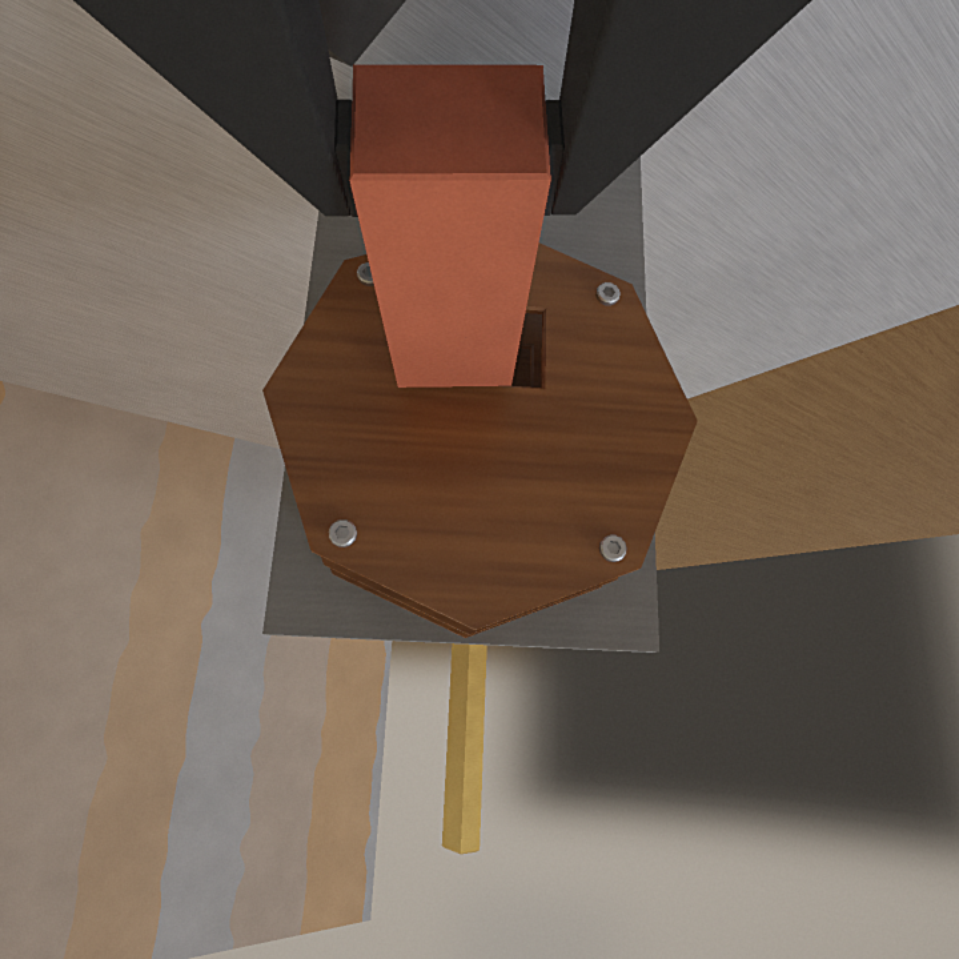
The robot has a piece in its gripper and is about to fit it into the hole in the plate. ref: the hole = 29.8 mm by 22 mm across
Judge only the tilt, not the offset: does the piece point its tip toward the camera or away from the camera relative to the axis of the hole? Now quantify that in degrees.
away, 2 deg
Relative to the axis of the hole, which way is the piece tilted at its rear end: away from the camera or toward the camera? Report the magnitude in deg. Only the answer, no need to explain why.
toward, 2 deg
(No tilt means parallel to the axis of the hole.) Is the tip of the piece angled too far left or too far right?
Too far right
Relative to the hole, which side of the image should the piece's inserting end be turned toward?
Left
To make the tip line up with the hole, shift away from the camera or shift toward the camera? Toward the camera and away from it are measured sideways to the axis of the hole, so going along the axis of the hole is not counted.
away
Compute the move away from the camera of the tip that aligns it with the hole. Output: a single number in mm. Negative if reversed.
4.8
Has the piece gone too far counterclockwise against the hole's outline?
Yes
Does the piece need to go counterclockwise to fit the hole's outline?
No
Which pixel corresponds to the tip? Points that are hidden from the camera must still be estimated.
(454, 350)
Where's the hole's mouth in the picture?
(485, 343)
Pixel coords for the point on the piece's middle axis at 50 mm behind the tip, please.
(451, 221)
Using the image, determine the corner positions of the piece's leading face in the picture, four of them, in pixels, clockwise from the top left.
(401, 317), (505, 316), (508, 384), (400, 386)
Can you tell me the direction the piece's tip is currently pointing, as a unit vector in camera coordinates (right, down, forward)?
[-0.03, 0.26, 0.97]
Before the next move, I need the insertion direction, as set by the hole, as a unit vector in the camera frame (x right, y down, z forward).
[-0.08, 0.28, 0.96]
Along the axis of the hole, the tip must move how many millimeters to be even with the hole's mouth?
2.6 mm
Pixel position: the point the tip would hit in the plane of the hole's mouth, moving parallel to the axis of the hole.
(453, 355)
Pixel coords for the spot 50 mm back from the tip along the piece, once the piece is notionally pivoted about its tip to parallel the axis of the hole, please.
(467, 214)
